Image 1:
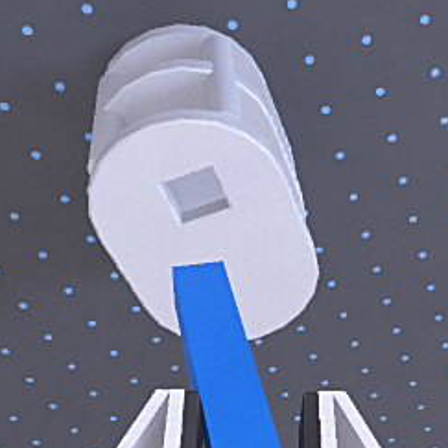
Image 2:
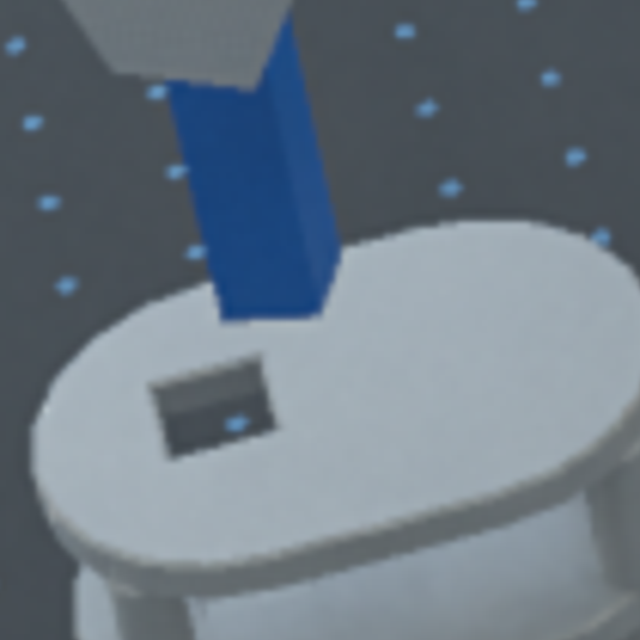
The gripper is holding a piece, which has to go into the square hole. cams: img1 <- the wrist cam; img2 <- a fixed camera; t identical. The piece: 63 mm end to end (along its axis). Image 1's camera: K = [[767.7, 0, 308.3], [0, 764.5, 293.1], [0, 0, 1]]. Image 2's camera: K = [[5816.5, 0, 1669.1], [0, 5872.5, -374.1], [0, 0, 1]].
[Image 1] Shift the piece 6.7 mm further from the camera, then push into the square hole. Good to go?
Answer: Not yet. That move goes the wrong way. Tilt the piece's tail end 7° to the left and 3° further from the camera, pivoting on its leading end. Twist it 21° anticlockwise, as seen from its tail end. Shift the piece 6.7 mm nearer to the camera. Then push it straight in.
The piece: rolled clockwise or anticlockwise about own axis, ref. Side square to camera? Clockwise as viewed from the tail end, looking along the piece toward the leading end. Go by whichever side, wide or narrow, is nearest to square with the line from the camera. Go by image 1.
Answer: clockwise
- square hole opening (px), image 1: [196, 197]
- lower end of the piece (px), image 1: [198, 283]
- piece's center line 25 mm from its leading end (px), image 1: [232, 415]
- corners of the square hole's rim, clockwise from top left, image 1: [160, 185], [210, 168], [230, 209], [182, 225]
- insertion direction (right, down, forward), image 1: [-0.14, -0.66, 0.73]
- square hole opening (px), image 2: [214, 406]
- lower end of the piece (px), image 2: [282, 291]
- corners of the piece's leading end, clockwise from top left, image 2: [243, 263], [342, 258], [322, 319], [221, 324]
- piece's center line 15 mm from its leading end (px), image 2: [241, 111]
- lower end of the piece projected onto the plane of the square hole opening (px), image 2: [308, 407]
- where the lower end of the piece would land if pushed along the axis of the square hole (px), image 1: [195, 234]
